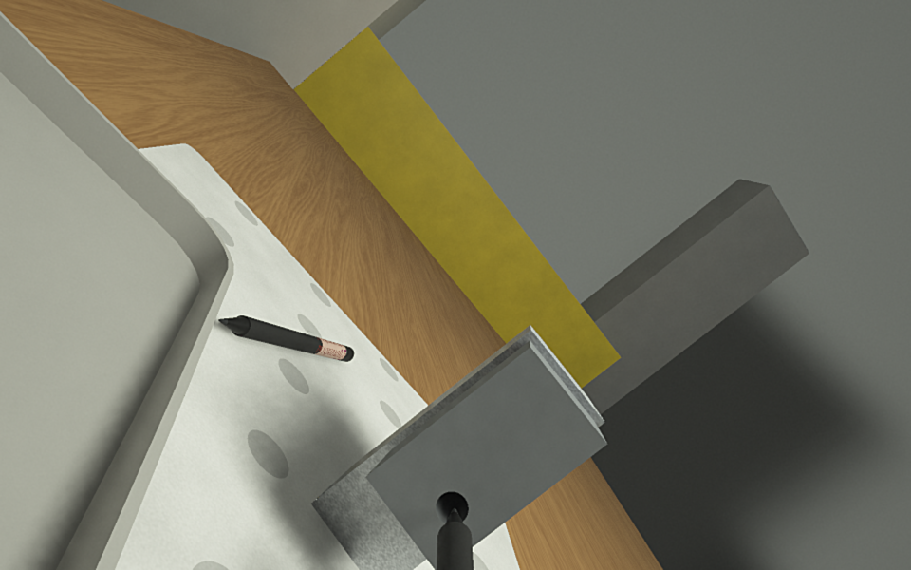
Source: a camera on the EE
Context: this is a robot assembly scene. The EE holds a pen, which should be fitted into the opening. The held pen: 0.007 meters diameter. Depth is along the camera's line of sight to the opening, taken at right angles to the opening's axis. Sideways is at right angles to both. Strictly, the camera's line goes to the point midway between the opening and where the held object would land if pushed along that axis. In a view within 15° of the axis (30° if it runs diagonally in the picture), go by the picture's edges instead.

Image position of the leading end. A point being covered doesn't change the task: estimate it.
[454, 509]
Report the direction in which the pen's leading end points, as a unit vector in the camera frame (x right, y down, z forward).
[-0.01, -0.14, 0.99]
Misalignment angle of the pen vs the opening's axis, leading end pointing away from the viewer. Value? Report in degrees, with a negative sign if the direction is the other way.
-7
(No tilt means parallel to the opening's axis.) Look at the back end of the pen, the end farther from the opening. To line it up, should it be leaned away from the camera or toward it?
Toward it
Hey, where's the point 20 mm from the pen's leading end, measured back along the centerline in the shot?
[454, 560]
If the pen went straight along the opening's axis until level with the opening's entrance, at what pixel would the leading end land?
[455, 507]
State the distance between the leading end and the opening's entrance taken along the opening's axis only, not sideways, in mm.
2 mm
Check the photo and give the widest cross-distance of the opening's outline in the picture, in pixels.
34 px
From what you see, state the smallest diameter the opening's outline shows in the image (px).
33 px
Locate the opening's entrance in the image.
[452, 508]
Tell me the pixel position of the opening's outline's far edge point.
[446, 523]
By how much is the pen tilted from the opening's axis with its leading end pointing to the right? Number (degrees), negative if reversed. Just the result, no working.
-10
